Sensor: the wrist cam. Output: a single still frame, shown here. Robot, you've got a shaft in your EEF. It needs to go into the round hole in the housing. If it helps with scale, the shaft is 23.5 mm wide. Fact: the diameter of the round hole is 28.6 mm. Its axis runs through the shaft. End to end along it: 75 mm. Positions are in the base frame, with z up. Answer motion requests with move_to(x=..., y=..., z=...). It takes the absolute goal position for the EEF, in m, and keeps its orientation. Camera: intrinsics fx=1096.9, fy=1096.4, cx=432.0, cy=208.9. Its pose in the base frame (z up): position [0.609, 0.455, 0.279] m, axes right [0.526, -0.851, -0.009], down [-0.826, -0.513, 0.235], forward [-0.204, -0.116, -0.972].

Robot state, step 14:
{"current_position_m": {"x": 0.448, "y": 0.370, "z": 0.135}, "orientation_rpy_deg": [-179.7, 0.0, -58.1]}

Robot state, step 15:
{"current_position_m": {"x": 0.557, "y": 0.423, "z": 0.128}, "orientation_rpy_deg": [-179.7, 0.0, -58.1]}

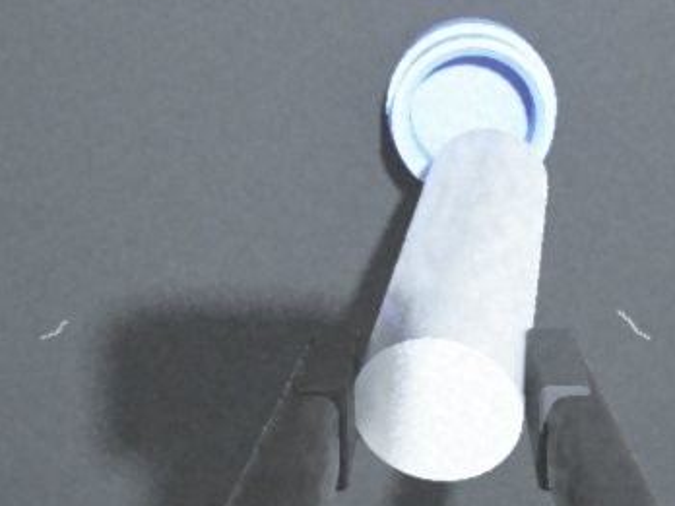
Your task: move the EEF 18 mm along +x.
move_to(x=0.575, y=0.423, z=0.128)
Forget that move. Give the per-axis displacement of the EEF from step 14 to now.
{"x": 0.109, "y": 0.053, "z": -0.007}
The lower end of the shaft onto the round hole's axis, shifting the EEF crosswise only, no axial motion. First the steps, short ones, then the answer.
Now at {"x": 0.557, "y": 0.423, "z": 0.128}
Move by {"x": 0.006, "y": 0.006, "z": 0.000}
x: 0.557 + 0.006 = 0.563
y: 0.423 + 0.006 = 0.429
z: 0.128 + 0.000 = 0.128
=> move_to(x=0.563, y=0.429, z=0.128)
